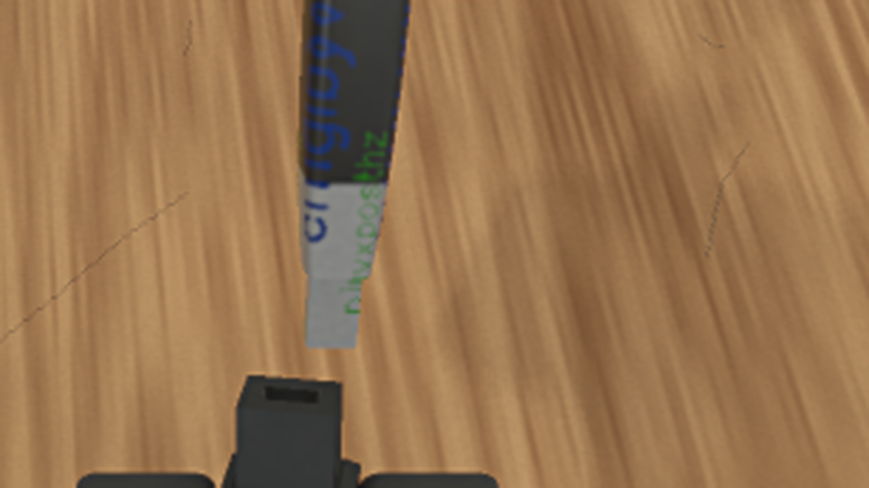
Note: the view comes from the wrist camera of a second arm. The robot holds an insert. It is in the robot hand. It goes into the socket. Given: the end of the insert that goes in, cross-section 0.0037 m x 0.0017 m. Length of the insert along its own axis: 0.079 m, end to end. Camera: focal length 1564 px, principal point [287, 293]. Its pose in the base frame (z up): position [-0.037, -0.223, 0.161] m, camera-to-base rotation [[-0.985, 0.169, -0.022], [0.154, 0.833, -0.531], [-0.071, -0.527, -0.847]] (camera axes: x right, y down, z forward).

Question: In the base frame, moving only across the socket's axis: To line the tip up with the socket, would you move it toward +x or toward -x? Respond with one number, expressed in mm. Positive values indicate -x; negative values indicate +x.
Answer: -2.4
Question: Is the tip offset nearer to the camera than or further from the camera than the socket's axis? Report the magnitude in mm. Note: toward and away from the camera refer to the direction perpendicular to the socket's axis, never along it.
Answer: nearer, 3.6 mm
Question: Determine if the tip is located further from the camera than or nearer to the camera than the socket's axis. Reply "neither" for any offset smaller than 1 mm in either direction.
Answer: nearer
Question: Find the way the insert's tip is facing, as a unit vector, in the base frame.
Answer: [0.20, 0.53, -0.82]
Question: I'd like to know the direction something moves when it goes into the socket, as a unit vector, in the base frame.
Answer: [0.16, 0.54, -0.82]
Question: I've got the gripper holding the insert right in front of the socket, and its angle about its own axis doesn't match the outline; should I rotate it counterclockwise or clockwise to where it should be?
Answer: Rotate it 17° clockwise.
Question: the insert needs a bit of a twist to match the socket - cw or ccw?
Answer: cw
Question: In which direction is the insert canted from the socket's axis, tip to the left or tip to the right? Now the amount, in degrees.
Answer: left, 3 degrees
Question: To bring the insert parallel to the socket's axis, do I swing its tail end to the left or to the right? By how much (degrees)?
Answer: left, 3 degrees
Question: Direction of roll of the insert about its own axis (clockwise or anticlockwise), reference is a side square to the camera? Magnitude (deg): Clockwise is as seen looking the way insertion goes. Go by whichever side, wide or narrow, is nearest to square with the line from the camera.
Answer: anticlockwise, 12 degrees
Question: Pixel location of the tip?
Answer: [329, 343]
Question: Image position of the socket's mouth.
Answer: [290, 394]
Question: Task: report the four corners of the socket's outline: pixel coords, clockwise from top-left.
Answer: [265, 385], [319, 390], [315, 403], [261, 398]
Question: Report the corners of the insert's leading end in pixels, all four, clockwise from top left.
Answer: [302, 338], [352, 337], [356, 347], [306, 348]
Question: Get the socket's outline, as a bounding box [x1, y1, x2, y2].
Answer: [261, 385, 319, 403]
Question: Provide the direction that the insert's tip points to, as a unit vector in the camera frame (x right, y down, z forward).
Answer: [-0.06, 0.91, 0.41]
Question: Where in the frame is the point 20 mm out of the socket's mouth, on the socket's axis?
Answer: [294, 148]
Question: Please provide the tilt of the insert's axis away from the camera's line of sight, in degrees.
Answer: 64 degrees
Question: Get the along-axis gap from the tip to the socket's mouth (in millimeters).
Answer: 6.2 mm
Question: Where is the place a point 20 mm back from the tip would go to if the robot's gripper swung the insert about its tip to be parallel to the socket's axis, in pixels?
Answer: [337, 79]
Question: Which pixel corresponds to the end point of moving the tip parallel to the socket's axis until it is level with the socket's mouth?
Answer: [327, 417]
